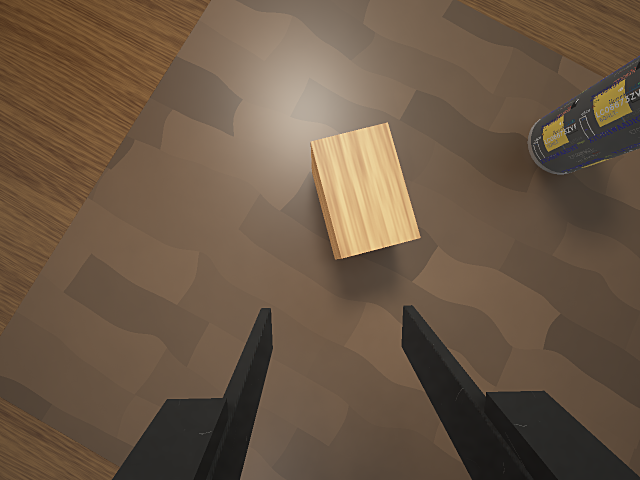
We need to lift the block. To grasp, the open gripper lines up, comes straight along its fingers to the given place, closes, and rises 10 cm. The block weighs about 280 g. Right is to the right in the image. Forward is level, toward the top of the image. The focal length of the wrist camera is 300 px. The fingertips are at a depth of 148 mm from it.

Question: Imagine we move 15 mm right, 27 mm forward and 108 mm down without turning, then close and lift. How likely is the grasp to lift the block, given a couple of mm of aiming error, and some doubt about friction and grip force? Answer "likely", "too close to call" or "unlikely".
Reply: unlikely
